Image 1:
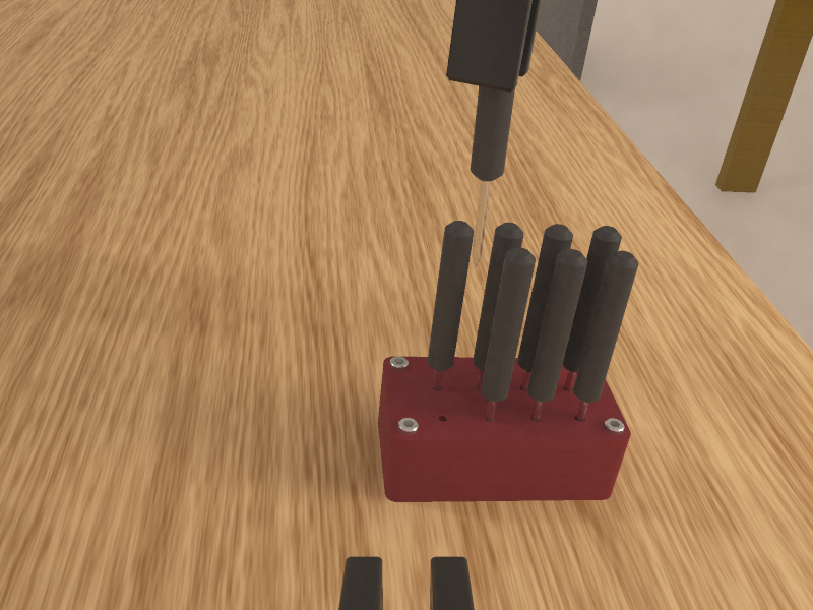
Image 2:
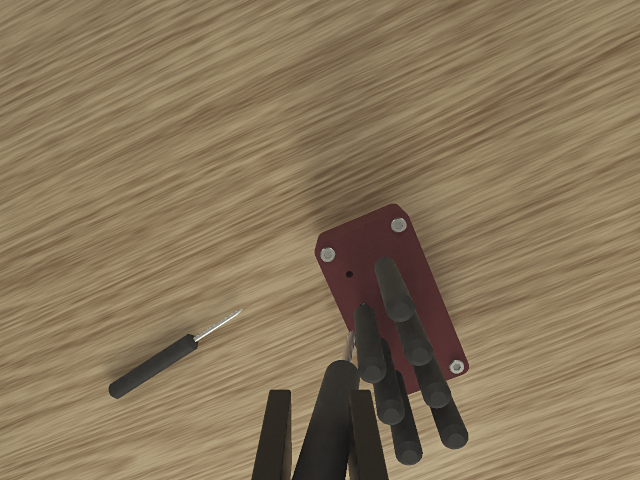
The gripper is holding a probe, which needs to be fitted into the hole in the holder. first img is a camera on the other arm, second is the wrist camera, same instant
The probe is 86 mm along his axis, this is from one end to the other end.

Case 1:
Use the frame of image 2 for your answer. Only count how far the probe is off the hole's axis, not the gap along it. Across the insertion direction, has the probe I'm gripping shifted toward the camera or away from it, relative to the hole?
It has shifted away from the camera.

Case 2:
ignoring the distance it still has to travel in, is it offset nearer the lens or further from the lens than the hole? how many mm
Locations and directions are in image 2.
further from the lens, 2.7 mm

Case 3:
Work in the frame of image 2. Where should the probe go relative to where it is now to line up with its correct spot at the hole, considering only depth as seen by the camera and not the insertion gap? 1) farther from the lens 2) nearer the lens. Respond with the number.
2

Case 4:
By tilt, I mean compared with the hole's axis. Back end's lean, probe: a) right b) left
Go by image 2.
b

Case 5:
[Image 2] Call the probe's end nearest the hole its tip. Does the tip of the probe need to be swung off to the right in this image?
No.
